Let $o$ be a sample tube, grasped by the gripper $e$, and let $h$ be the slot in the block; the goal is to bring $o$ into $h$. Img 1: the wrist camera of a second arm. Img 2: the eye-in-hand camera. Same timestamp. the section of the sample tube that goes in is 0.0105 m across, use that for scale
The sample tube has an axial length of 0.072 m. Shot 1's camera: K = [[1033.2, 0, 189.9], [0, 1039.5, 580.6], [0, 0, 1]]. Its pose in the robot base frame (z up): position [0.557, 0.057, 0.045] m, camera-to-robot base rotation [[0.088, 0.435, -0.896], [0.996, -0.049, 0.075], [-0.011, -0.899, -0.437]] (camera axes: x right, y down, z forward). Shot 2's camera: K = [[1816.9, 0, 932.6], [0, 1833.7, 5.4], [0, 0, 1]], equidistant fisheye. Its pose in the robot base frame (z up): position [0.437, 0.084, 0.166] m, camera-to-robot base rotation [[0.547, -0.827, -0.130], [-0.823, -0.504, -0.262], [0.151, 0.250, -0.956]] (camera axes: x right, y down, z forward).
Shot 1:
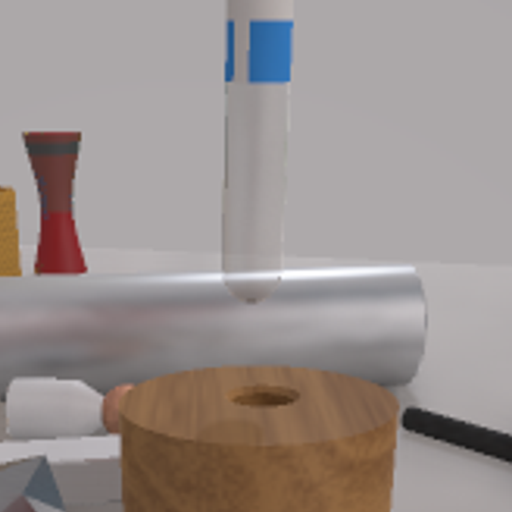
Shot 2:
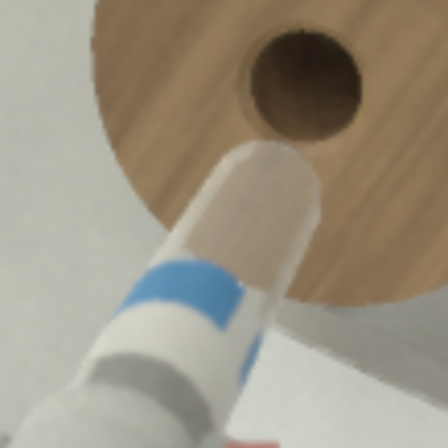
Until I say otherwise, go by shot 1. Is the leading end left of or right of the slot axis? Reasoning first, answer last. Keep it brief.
Leading end at (251, 301), slot at (262, 395)
Gap along the axis ≈ 16.3 mm
Pushed straight in, it lands at (250, 391)
Its miss has a component of 12.7 px left
Scale that way ≈ 5.42 px/mm
Offset = 12.7 / 5.42 = 2.3 mm
Answer: Left
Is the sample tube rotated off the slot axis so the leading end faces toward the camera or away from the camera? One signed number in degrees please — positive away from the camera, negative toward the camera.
3
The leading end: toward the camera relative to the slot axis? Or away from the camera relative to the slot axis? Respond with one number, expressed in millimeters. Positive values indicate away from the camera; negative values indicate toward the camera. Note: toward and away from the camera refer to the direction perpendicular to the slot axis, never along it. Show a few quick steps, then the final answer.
Shot 1: leading end at (251, 301), slot at (262, 395)
Shot 2: leading end at (274, 182), slot at (304, 90)
Let g be the gap along the axis, d the offset away from shot 1's camera, and s the offset to the right in shot 1
s ≈ -2.3 mm
In shot 1 it looks 16.5 mm out along the axis: 0.96 g + 0.27 d = 16.5
In shot 2 it looks 8.7 mm out along the axis: 0.35 g + 0.93 d - 0.11 s = 8.7
Solving: g = 16.4 mm, d = 2.9 mm
Answer: 2.9
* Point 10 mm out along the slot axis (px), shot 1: (263, 340)
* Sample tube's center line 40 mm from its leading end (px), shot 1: (258, 50)
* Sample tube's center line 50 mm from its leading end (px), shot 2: (148, 407)
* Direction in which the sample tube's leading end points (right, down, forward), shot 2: [-0.17, -0.20, 0.96]
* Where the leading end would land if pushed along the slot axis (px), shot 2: (304, 126)
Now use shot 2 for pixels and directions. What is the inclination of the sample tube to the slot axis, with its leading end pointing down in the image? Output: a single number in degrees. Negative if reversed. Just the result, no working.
3
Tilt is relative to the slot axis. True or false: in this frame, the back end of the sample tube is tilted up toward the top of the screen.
True
